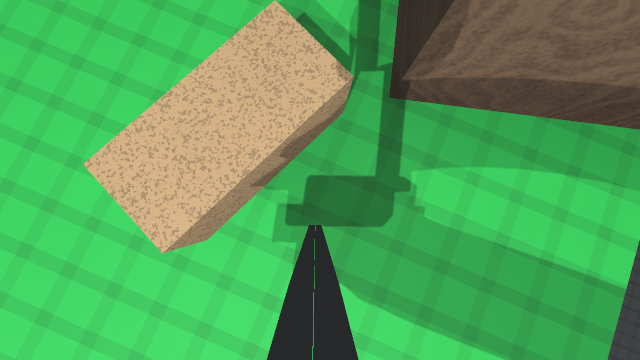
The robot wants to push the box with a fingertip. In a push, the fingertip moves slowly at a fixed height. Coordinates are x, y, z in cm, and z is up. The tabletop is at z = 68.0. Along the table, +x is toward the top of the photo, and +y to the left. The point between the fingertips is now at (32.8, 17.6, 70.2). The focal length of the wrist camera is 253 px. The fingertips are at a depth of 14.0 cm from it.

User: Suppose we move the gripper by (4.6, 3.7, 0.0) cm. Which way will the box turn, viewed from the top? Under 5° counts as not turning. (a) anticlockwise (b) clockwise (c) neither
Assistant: c
